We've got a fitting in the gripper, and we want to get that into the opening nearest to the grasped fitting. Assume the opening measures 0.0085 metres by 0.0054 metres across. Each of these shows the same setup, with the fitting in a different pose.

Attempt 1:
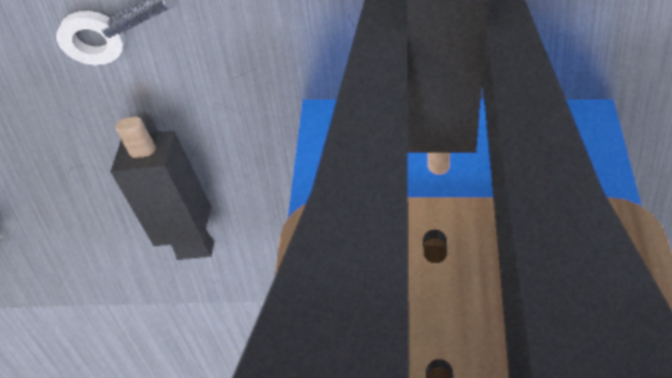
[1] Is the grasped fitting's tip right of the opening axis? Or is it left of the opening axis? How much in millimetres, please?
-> 0.0 mm
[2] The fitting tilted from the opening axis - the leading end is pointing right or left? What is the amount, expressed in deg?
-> 0 degrees
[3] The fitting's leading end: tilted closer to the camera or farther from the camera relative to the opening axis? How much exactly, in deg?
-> 0 degrees
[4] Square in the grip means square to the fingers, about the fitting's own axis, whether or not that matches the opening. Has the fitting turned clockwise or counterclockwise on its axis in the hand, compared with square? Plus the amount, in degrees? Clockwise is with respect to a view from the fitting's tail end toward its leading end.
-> 0 degrees
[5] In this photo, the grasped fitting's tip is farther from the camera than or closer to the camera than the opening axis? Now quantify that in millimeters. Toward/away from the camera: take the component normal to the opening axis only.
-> 0.0 mm
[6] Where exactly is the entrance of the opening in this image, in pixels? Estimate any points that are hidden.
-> [435, 246]

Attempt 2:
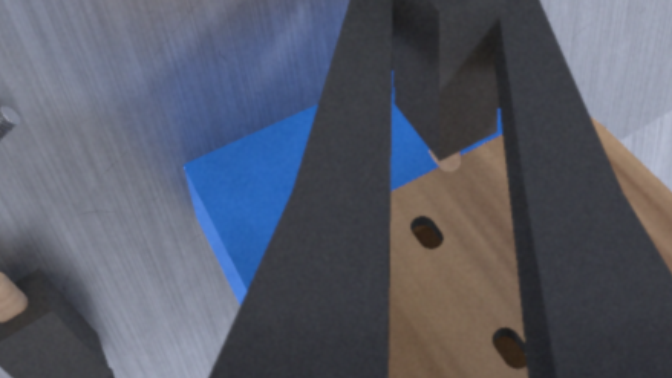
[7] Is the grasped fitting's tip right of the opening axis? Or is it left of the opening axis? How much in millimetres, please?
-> Right, 3.2 mm
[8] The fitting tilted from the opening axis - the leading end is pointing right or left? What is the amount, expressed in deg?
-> Right, 1 degree
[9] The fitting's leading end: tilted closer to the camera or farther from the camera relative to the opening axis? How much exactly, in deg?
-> Farther, 1 degree
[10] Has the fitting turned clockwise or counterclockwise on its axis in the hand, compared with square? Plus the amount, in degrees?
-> Counterclockwise, 31 degrees
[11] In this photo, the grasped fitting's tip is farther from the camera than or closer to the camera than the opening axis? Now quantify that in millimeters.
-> Farther, 3.2 mm
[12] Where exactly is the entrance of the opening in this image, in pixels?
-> [426, 232]

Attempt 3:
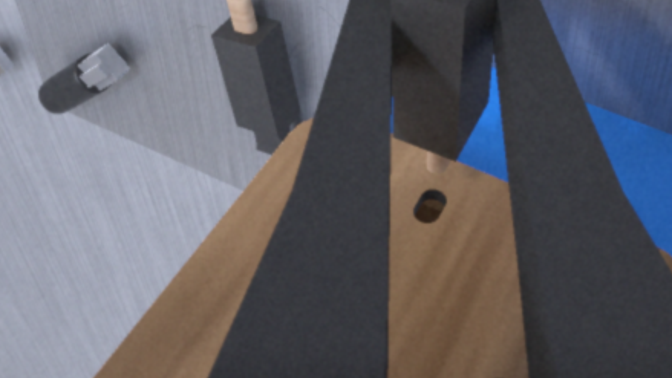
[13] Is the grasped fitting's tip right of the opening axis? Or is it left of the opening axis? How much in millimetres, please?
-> Right, 1.0 mm
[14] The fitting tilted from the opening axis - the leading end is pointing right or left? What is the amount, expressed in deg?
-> Right, 2 degrees
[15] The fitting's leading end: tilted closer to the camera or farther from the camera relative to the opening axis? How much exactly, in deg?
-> Farther, 1 degree
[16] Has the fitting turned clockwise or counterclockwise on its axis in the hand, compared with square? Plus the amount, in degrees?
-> Clockwise, 26 degrees
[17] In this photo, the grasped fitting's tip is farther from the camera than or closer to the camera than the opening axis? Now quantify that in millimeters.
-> Farther, 6.2 mm
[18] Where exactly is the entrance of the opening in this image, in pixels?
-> [430, 205]
